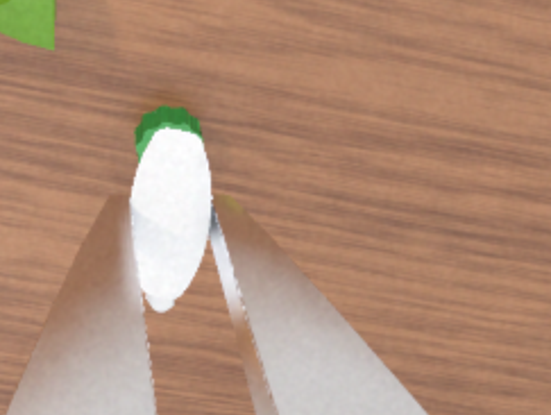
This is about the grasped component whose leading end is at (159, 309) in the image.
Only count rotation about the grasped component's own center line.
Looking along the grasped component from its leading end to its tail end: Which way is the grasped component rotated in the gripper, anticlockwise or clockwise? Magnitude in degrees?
17 degrees anticlockwise
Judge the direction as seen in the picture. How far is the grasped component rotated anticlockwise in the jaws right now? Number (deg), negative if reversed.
-17
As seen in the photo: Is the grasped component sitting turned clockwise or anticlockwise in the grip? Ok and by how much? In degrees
17 degrees clockwise
